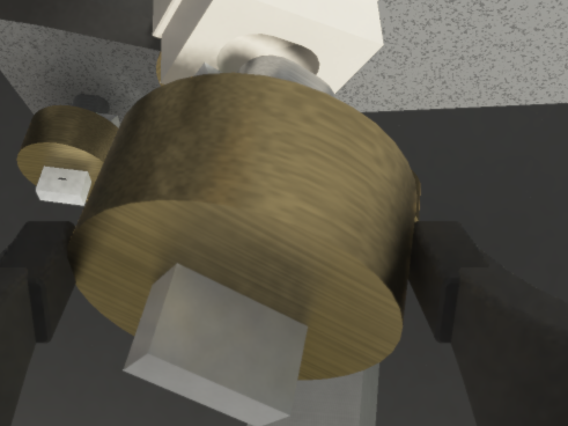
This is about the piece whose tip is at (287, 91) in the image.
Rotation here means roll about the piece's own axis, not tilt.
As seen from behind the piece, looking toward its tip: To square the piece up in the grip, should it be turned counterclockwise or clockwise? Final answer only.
counterclockwise
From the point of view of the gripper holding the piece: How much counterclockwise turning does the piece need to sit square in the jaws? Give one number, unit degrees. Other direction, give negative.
+29
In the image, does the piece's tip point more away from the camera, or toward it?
away
